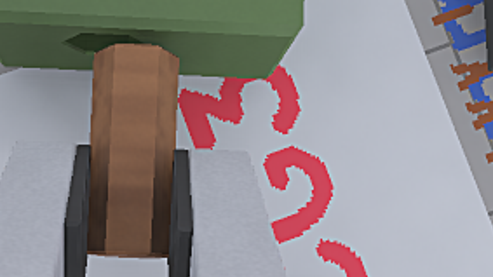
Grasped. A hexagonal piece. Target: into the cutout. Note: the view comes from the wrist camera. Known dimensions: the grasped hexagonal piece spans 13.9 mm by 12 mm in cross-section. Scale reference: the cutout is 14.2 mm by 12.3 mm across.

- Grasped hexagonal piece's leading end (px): [136, 53]
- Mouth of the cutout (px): [106, 45]
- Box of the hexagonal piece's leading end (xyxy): [99, 43, 173, 62]
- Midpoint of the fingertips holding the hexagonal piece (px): [130, 195]
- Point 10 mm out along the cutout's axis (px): [103, 104]
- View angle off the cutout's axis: 75 degrees
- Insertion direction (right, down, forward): [0.04, -1.00, 0.08]
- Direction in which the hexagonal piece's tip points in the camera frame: [0.04, -1.00, 0.08]
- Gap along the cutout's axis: 2 mm
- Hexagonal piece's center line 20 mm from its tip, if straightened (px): [131, 175]
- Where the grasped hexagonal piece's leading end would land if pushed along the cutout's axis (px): [137, 41]
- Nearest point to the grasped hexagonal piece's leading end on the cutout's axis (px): [105, 56]
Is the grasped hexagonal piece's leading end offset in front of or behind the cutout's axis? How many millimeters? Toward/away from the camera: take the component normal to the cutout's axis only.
In front, 3 mm
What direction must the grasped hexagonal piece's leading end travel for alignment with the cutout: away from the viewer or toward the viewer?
Away
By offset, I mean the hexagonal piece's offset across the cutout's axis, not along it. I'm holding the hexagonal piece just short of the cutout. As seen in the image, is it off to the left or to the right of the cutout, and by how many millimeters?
To the right, 5 mm
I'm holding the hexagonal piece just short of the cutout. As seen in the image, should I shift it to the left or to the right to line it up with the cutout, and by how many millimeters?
To the left, 5 mm
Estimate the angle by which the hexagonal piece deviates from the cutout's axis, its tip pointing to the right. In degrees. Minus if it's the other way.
0
